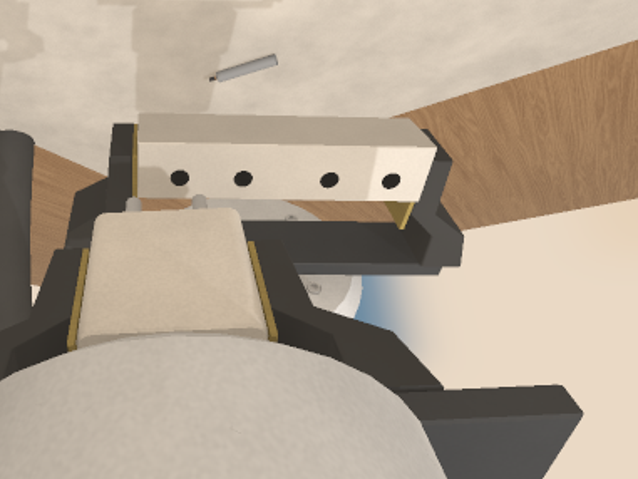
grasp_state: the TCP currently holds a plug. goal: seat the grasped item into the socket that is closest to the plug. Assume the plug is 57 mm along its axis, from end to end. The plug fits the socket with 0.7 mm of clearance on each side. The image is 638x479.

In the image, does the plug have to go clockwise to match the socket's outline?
Yes.

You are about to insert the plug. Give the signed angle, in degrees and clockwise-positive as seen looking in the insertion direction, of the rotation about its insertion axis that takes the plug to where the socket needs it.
+4°

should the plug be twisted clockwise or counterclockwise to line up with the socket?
clockwise

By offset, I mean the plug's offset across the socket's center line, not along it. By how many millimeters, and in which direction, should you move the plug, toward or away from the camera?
2 mm toward the camera

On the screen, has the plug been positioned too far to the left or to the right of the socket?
It has been positioned too far to the left.

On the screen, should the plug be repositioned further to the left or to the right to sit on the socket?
It should be repositioned further to the right.

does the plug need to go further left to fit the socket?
no
